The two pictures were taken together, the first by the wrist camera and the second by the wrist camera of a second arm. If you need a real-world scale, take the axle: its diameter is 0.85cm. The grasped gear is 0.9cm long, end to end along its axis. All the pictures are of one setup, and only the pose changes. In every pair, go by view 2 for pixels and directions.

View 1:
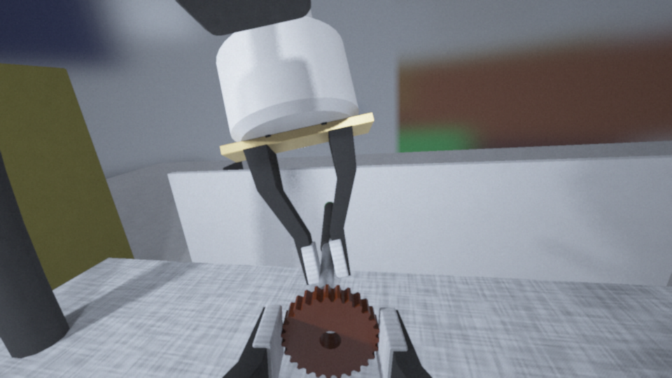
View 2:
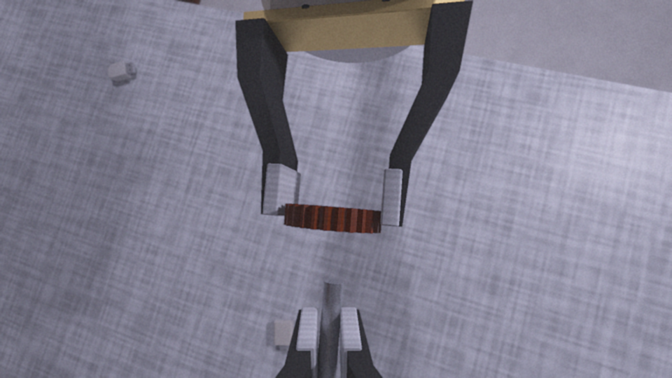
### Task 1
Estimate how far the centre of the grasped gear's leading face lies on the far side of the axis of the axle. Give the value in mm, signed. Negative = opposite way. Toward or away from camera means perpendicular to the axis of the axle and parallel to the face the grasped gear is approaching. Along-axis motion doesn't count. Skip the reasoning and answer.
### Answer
+1.1
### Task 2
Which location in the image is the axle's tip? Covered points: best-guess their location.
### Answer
[333, 281]
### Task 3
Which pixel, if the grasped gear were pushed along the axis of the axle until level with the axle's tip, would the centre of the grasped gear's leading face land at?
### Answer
[328, 280]

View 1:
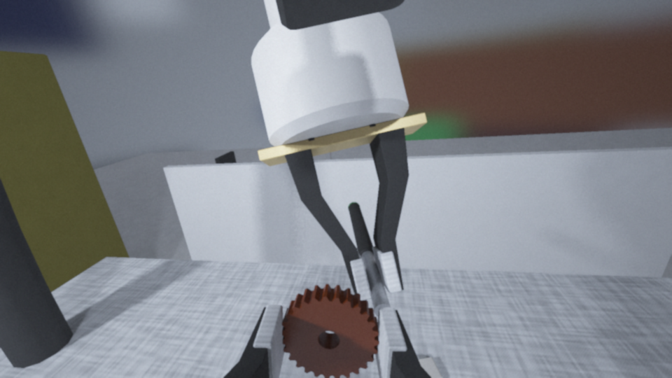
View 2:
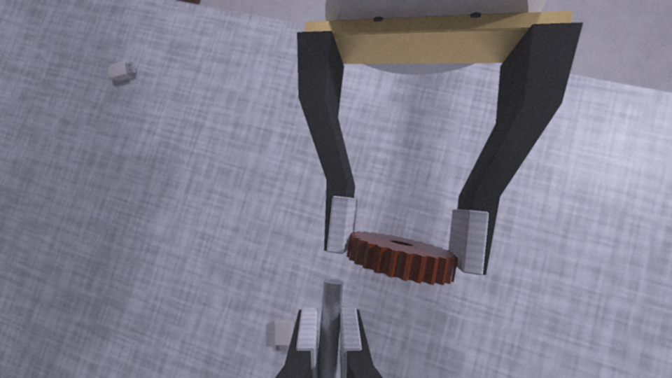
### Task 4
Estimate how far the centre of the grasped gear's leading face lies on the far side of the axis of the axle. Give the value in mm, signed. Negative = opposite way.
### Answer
-3.4
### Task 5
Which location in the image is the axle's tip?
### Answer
[333, 281]
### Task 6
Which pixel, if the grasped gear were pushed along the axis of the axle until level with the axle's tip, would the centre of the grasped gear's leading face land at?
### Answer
[396, 290]

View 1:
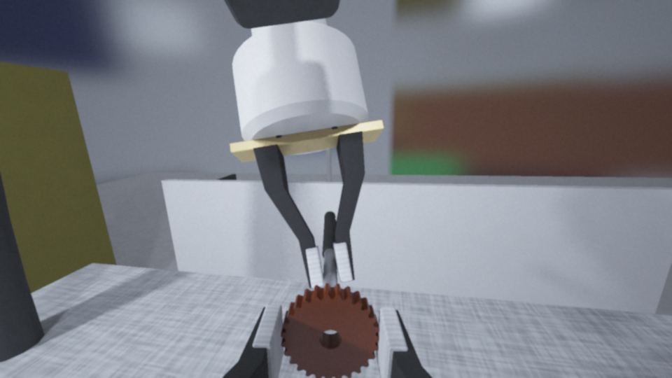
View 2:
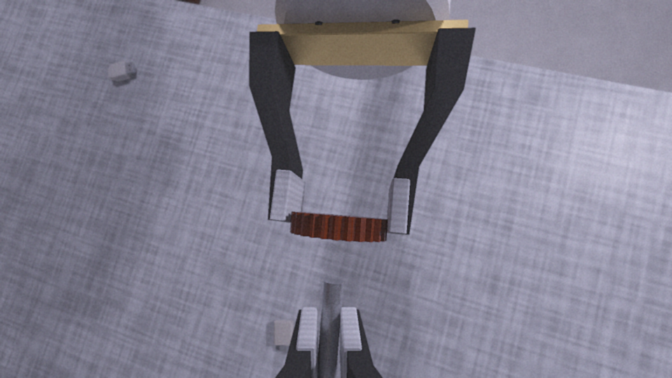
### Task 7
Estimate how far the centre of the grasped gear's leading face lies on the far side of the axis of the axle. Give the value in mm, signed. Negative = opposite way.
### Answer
+2.8
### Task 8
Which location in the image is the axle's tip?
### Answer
[333, 281]
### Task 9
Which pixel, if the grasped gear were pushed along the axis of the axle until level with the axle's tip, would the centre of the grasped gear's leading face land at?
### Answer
[334, 279]

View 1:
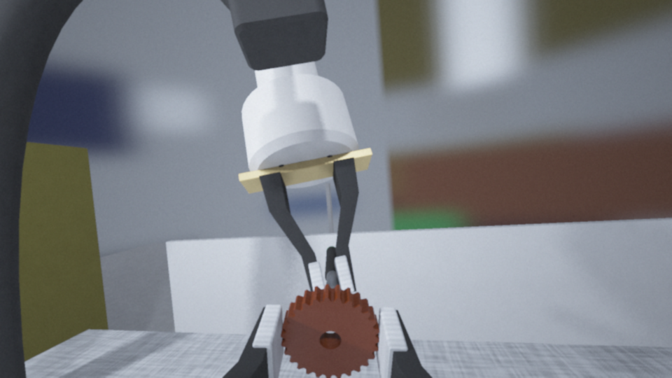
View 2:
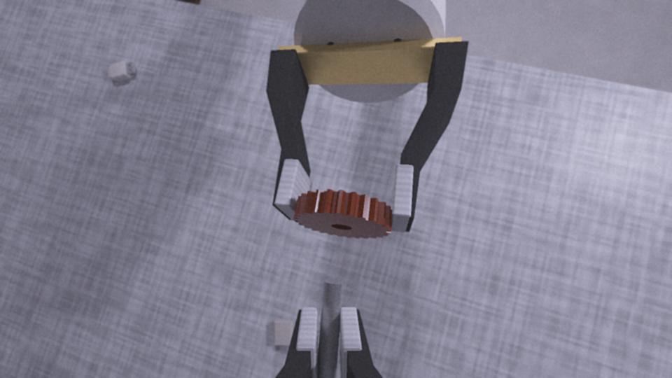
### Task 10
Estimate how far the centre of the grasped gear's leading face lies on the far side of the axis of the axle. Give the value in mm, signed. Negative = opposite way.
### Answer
+0.3
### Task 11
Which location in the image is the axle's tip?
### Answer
[333, 281]
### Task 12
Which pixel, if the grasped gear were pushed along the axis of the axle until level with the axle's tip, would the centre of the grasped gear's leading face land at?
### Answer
[337, 281]

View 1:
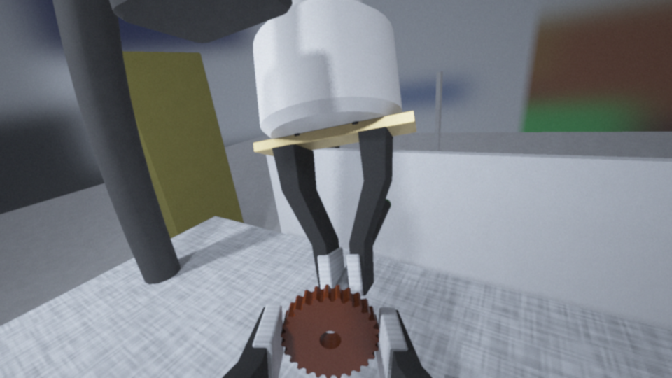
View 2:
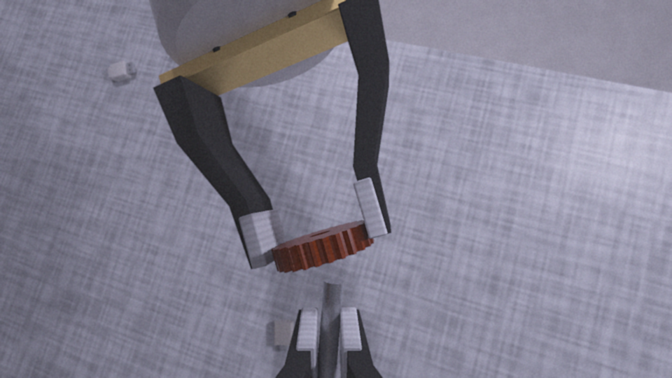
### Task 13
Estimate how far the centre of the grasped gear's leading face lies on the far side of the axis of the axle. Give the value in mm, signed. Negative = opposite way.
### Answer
-2.1
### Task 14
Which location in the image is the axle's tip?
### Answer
[333, 281]
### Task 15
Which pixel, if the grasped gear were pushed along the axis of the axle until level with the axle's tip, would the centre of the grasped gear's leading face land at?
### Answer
[323, 281]
